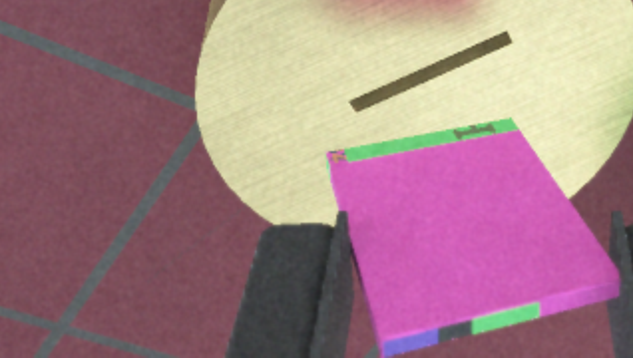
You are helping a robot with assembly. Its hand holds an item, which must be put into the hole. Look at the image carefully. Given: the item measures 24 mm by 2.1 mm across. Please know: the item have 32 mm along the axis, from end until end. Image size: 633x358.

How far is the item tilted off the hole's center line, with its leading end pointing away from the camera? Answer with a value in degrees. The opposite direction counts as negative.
10

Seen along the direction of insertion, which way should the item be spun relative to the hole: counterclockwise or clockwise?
It should be spun counterclockwise.

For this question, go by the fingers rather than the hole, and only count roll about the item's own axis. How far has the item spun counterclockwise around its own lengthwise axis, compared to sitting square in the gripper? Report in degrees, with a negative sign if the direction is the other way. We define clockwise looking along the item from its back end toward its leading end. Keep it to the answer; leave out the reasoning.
1

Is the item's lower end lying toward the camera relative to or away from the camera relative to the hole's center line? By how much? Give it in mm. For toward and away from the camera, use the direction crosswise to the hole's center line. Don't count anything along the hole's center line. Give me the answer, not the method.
toward, 0.4 mm

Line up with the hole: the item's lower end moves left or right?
right

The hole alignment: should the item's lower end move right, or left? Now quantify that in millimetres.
right, 2.7 mm

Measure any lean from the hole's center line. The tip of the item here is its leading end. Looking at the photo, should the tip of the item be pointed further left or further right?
It should be pointed further right.

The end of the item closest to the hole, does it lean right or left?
It leans left.
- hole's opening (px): (430, 72)
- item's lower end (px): (421, 140)
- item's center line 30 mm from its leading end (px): (500, 303)
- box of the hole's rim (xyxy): [348, 30, 513, 113]
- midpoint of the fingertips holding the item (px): (479, 253)
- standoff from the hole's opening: 13.7 mm
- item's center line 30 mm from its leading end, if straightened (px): (451, 356)
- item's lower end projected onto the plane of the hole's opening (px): (411, 73)
